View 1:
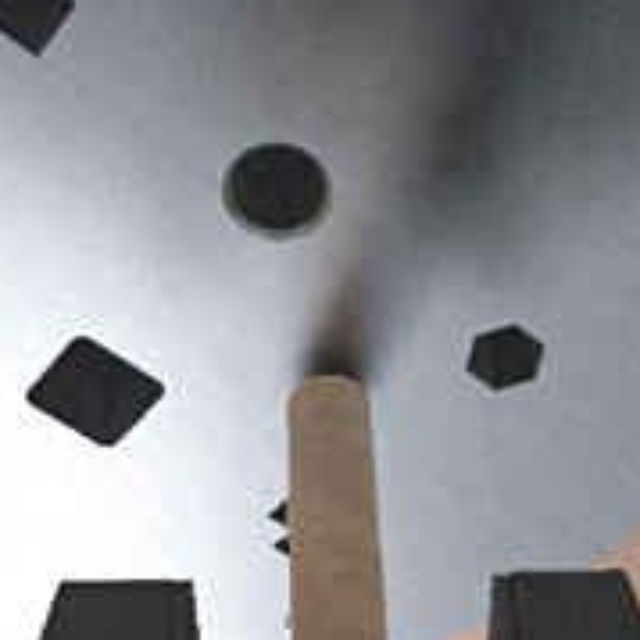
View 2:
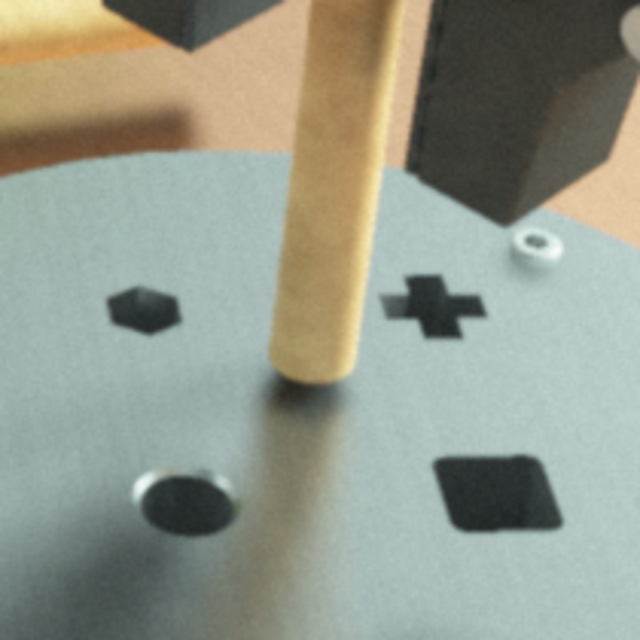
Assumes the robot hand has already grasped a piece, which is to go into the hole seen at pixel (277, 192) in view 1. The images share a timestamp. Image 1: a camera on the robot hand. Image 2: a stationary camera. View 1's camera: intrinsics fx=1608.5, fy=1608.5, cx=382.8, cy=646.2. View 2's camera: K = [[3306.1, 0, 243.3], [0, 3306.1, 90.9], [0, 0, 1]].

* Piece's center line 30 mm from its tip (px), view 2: (348, 70)
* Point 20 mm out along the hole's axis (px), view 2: (212, 311)
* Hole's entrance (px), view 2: (187, 500)

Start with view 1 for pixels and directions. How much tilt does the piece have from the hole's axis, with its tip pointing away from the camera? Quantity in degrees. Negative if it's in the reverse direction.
0
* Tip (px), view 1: (328, 409)
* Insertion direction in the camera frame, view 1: [-0.03, -0.73, 0.69]
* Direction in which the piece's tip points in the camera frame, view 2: [-0.09, 0.84, 0.54]
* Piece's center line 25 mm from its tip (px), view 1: (337, 603)
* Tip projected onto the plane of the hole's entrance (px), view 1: (328, 394)
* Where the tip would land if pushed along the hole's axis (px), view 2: (308, 374)

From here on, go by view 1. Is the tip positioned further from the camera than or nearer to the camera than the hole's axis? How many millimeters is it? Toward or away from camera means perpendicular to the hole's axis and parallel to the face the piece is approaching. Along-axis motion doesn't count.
Further, 20.8 mm

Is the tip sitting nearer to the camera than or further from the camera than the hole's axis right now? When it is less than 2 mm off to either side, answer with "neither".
Further
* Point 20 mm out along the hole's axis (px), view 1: (274, 336)
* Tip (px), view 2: (311, 356)

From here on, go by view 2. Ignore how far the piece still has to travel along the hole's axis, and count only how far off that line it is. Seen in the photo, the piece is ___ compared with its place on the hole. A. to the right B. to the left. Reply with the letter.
A

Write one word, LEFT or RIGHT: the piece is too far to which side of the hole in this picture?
RIGHT

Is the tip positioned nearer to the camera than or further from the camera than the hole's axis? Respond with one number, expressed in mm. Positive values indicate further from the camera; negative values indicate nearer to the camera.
19.4

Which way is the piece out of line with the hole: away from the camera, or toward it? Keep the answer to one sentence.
It is out of line away from the camera.
